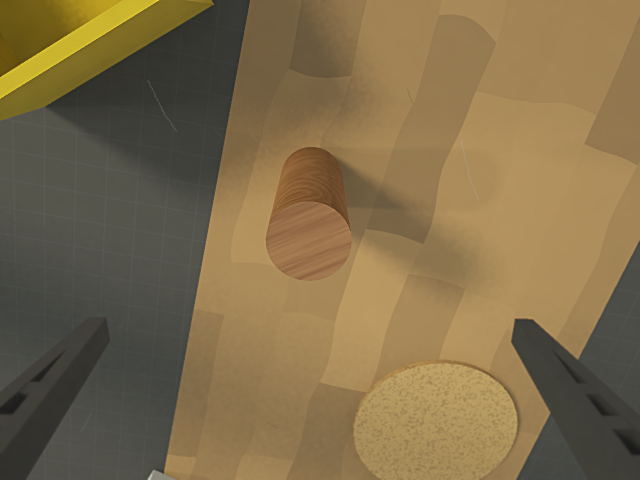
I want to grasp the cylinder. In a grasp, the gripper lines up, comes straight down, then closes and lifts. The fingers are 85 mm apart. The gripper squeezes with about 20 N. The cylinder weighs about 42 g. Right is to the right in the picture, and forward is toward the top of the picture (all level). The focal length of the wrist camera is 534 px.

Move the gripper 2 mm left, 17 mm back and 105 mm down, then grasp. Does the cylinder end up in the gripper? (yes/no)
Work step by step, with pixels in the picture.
Open fingertips: (205, 225) and (415, 226)
Their height above the table: 68 mm
Way in: clear.
The fingers overlap it by 20 mm from their tips.
Width at the pads: 31 mm
Once gripped, the pads press on it head-on.
Weight: about 42 g
Center of mass: (310, 204), 1 mm horizontally from the middle of where it's gripped
The pads can hold that.
Answer: yes

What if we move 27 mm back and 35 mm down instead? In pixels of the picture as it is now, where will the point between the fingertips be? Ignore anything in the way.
(313, 344)

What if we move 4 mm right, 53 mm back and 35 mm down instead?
(324, 416)

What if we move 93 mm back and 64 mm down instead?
(314, 448)
